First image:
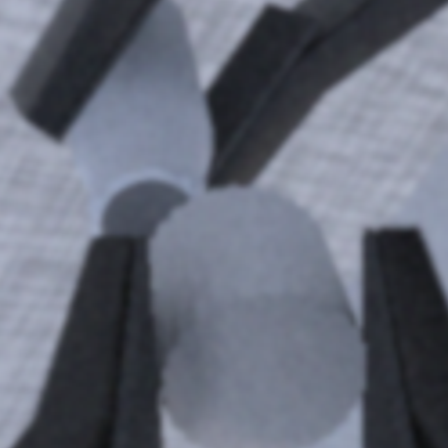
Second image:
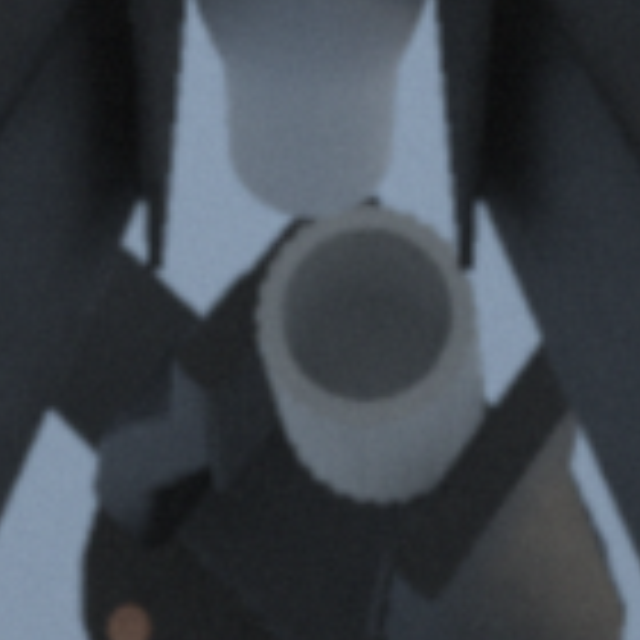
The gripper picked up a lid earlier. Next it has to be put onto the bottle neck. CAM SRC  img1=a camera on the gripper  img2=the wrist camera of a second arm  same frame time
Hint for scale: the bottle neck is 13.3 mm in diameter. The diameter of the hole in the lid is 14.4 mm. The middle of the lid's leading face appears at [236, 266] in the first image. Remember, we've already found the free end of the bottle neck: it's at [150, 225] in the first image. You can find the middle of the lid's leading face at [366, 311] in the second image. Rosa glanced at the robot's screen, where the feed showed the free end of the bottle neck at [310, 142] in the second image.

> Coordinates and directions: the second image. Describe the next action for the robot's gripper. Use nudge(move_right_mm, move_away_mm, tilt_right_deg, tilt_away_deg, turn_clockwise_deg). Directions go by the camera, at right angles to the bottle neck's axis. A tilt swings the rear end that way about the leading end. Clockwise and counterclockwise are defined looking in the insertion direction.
nudge(-4.8, 6.5, -6, -4, 0)
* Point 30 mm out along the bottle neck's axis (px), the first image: [165, 371]
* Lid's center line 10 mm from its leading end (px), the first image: [252, 326]
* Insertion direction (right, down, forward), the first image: [-0.13, -0.36, 0.93]
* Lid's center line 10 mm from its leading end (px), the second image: [375, 358]
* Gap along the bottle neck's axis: 15.2 mm
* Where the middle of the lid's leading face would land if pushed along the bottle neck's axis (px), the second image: [370, 219]
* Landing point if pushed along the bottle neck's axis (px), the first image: [221, 202]
